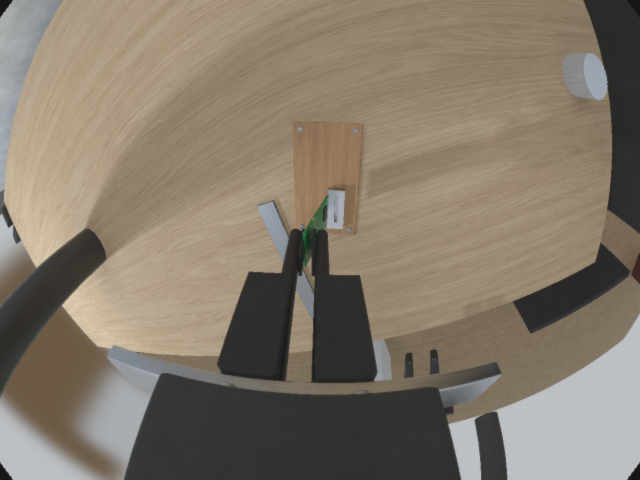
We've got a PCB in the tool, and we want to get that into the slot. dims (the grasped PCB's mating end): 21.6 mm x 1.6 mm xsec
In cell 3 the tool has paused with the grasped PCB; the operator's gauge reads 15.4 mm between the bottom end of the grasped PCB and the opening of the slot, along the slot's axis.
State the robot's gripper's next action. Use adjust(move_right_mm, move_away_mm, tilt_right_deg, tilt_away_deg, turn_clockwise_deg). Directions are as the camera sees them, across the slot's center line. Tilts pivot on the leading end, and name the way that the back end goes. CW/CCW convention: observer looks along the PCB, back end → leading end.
adjust(6.4, 6.6, 7, -1, -1)
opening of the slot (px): (335, 210)
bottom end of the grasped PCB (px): (327, 209)
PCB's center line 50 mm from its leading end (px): (307, 244)
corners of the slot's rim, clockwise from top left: (334, 197), (337, 197), (336, 223), (333, 222)
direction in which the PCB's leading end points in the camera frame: [0.24, -0.49, 0.84]
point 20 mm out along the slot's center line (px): (333, 221)
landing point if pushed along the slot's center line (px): (328, 201)
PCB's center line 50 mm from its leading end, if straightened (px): (318, 245)
